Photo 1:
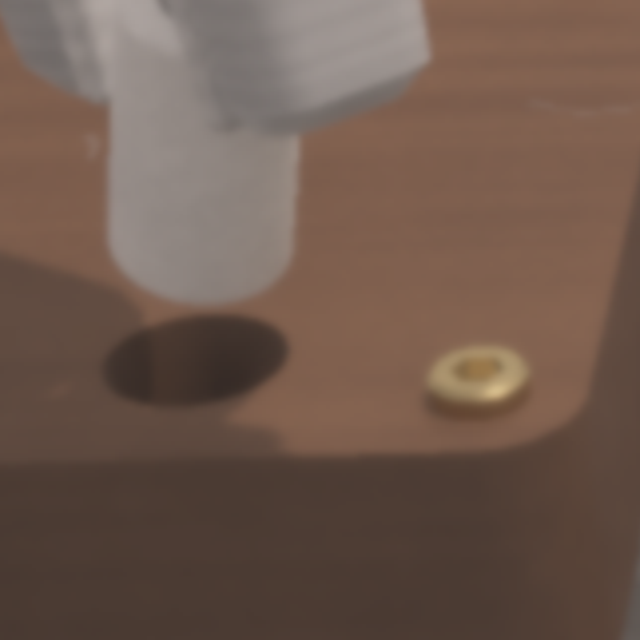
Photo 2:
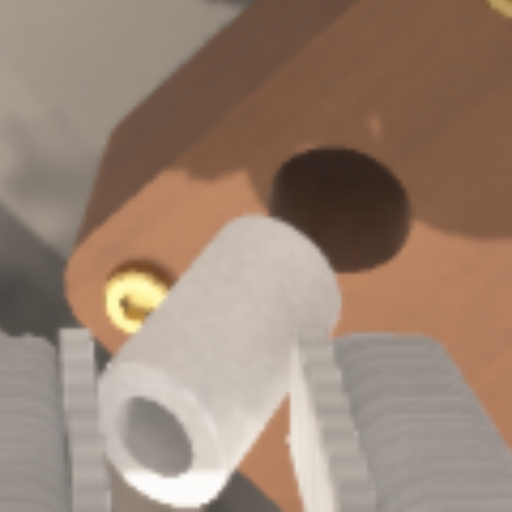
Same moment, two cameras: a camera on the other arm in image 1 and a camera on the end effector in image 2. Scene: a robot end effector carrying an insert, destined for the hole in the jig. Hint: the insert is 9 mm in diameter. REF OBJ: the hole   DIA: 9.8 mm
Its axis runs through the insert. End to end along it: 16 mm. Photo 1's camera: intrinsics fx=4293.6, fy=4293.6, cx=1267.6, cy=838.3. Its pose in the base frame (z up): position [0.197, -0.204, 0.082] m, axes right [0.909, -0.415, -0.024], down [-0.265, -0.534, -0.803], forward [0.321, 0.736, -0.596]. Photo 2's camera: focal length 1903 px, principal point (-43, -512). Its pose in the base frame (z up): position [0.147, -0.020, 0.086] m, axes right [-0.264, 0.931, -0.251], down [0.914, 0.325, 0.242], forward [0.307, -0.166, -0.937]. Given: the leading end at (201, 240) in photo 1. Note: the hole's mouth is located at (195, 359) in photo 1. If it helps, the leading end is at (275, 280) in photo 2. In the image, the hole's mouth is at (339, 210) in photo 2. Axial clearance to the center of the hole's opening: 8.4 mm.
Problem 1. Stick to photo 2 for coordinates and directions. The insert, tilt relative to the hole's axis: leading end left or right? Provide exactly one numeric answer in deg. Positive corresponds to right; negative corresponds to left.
19.7
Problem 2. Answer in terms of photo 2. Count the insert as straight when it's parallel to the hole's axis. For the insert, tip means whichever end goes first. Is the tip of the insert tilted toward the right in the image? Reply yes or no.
yes
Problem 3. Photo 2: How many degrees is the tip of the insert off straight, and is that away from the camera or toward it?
2.7°, toward the camera
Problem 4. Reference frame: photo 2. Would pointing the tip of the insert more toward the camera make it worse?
Yes
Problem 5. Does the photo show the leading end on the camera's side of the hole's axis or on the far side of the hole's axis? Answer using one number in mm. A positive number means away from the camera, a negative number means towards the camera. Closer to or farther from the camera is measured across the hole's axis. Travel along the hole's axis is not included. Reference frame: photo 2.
0
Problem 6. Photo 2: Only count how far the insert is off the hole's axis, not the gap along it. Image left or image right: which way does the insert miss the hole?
Image left
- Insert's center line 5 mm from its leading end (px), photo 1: (203, 168)
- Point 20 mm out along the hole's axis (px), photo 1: (126, 9)
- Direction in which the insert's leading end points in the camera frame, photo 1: [-0.22, 0.61, 0.76]
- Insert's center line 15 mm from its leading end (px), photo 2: (164, 423)
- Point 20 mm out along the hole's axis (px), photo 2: (317, 414)
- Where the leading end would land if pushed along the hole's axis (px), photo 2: (287, 202)
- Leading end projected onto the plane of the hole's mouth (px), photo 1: (229, 384)
